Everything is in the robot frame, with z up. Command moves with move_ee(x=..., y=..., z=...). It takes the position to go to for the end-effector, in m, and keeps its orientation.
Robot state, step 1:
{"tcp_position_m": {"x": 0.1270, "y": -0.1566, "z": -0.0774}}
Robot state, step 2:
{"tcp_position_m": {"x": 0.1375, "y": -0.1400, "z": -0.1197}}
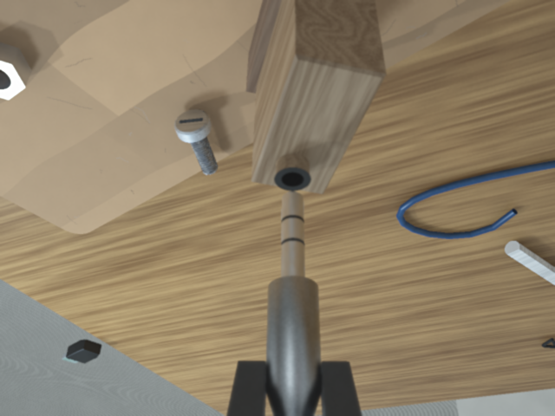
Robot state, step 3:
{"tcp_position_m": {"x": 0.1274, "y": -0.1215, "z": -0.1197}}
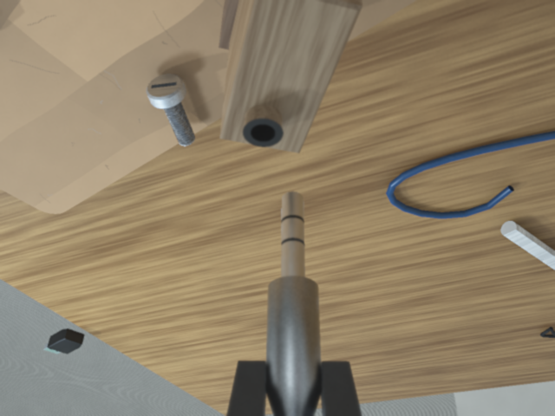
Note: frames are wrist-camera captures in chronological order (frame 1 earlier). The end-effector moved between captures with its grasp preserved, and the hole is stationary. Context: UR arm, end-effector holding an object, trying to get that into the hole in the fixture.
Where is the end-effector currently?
{"x": 0.1274, "y": -0.1215, "z": -0.1197}

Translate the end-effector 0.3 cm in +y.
move_ee(x=0.1274, y=-0.1185, z=-0.1197)

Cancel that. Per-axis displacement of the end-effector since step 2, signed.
{"x": -0.0101, "y": 0.0185, "z": 0.0000}
